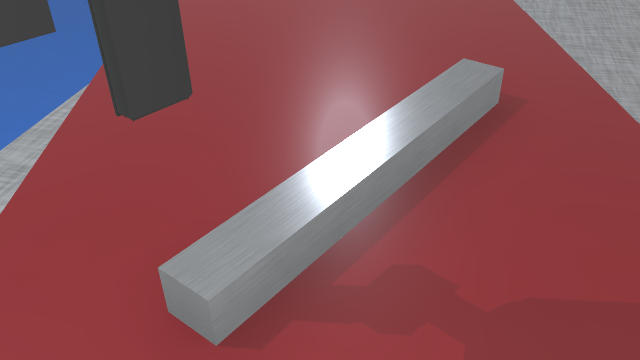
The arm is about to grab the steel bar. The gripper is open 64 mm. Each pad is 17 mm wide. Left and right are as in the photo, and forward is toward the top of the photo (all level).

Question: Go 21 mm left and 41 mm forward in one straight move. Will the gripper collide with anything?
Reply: No
